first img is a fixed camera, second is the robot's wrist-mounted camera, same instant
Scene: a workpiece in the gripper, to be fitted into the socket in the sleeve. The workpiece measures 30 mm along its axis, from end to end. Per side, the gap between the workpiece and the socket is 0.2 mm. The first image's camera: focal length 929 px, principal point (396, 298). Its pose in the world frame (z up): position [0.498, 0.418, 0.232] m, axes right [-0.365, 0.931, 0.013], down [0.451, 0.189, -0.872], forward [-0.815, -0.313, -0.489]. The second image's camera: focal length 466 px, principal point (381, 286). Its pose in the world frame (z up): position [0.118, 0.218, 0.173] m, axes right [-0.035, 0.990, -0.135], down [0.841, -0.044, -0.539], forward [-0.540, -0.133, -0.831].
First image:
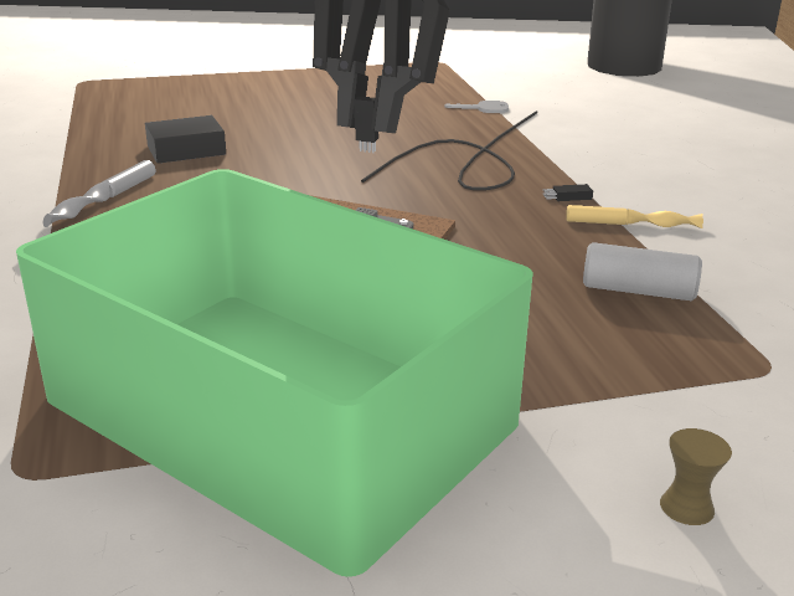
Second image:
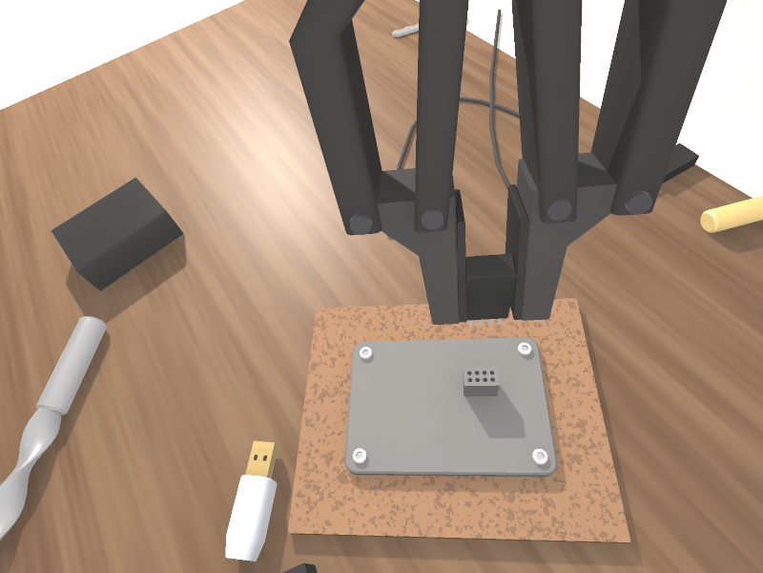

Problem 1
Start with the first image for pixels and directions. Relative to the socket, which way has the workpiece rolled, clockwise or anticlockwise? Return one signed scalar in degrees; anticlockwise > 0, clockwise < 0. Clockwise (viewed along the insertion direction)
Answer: 1
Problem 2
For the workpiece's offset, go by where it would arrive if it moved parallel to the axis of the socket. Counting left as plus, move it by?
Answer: 1 mm
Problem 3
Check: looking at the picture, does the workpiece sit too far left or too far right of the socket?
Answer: Too far right
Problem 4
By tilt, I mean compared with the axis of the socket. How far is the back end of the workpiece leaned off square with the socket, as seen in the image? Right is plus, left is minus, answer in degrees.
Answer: -2°
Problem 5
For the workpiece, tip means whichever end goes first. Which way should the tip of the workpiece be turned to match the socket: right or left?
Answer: Left
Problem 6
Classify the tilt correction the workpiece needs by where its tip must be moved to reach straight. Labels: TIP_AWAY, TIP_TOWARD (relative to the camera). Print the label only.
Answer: TIP_TOWARD
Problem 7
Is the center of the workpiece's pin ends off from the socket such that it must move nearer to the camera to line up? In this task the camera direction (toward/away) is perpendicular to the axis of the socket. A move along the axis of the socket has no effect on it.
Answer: Yes
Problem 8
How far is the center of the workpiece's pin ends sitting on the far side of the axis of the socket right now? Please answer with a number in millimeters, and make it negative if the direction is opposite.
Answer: 3
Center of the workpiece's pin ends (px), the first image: (367, 151)
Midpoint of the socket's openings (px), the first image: (365, 210)
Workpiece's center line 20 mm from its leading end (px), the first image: (366, 116)
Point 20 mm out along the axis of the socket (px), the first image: (365, 177)
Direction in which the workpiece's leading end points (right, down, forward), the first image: [0.03, 0.84, 0.54]
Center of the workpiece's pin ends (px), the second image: (484, 319)
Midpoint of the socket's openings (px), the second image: (481, 376)
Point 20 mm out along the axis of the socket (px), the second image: (483, 351)
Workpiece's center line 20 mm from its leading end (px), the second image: (487, 286)
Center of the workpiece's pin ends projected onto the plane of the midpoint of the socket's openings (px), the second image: (479, 367)
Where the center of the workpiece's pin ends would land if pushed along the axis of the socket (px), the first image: (367, 208)
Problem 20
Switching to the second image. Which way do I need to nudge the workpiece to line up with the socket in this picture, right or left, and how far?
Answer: Right, 1 mm
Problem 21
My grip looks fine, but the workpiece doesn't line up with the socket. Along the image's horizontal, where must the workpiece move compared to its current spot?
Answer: To the right of it.
